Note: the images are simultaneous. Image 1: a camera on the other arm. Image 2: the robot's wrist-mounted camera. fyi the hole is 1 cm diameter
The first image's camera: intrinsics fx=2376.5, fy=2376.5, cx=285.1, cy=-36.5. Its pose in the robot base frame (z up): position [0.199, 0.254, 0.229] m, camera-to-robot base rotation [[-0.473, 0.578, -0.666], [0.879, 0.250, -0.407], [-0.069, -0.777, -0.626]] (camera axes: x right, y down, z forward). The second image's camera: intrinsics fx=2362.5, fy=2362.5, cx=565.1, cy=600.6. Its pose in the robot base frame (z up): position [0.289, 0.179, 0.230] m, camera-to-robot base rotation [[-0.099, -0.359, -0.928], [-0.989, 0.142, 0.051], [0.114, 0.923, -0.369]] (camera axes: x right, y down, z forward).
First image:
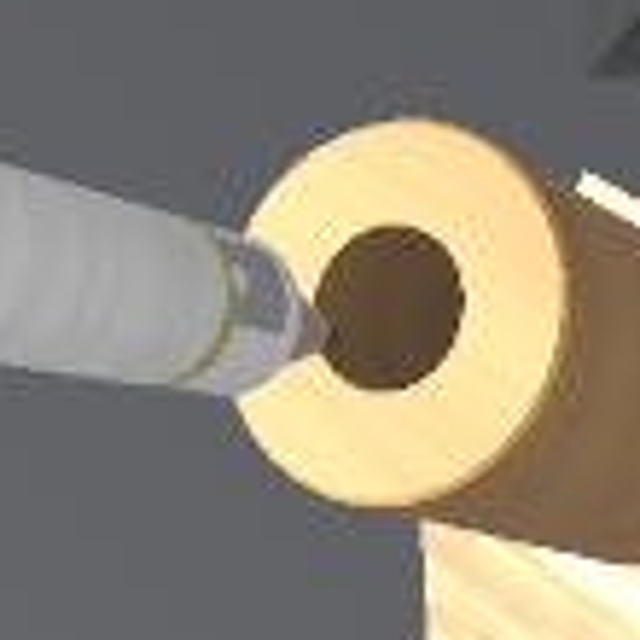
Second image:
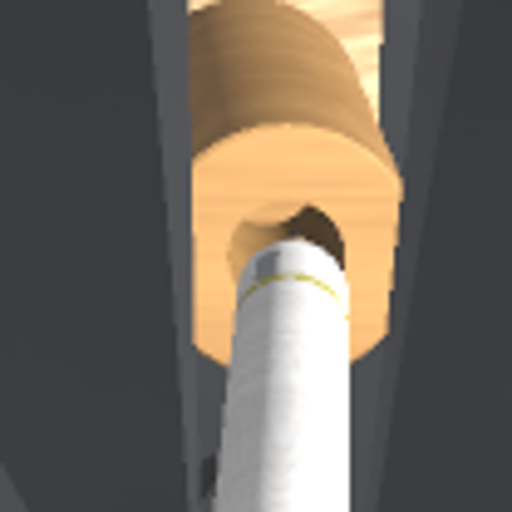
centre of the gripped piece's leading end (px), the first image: [332, 338]
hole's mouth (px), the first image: [387, 307]
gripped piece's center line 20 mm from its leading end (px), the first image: [173, 303]
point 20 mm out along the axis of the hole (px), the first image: [213, 239]
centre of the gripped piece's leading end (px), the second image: [294, 236]
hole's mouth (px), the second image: [286, 256]
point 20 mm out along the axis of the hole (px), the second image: [310, 347]
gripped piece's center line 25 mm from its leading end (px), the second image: [290, 344]
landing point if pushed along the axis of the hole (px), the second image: [291, 224]
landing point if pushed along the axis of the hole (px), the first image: [358, 347]

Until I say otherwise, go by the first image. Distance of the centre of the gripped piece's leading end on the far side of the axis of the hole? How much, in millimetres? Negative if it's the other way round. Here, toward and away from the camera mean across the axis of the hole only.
0.9

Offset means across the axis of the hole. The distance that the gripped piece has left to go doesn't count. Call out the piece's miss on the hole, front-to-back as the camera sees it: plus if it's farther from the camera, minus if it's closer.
+0.9 mm

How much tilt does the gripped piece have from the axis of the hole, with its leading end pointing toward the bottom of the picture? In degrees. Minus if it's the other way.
-2.7

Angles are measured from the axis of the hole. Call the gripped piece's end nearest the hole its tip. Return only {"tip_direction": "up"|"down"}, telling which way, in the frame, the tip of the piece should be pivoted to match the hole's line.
{"tip_direction": "down"}

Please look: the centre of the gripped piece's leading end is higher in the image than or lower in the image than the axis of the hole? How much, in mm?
lower, 2.8 mm

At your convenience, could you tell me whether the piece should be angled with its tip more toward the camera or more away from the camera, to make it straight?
Toward

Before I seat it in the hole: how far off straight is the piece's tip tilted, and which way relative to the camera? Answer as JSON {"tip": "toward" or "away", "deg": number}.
{"tip": "away", "deg": 5.8}

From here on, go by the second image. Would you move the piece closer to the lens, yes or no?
No

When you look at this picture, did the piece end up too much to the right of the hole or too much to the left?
right

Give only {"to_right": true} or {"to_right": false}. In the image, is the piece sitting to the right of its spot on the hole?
{"to_right": true}
